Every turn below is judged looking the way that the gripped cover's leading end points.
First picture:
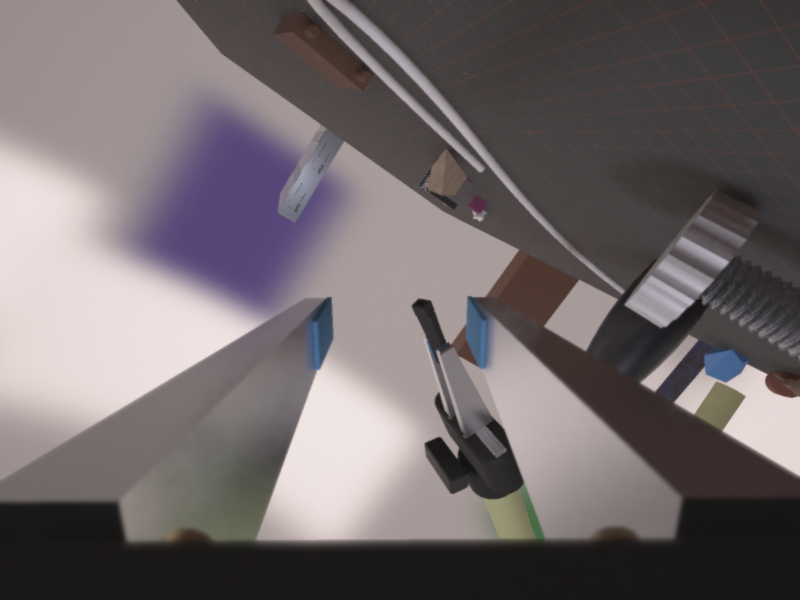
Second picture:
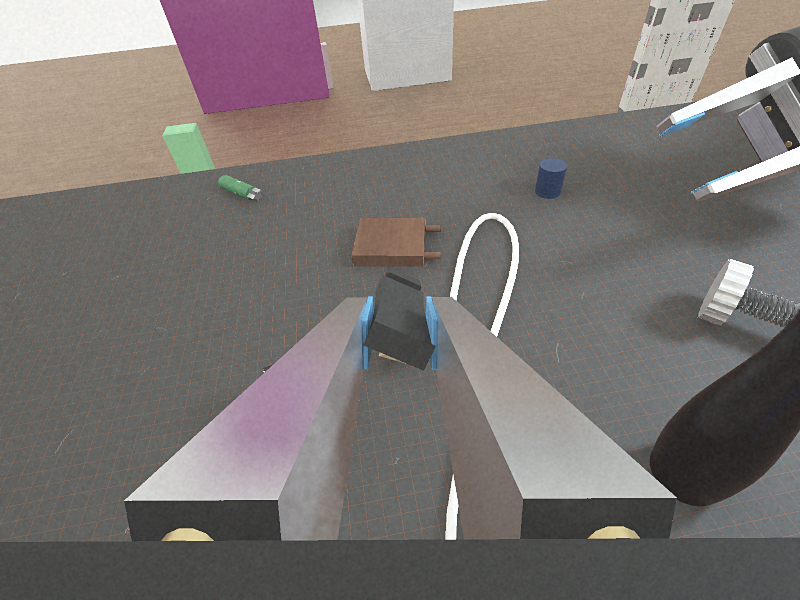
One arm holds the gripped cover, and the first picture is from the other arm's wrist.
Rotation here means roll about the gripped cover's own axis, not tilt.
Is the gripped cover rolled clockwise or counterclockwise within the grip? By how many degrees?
clockwise, 25 deg
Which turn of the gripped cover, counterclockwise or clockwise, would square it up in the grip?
counterclockwise
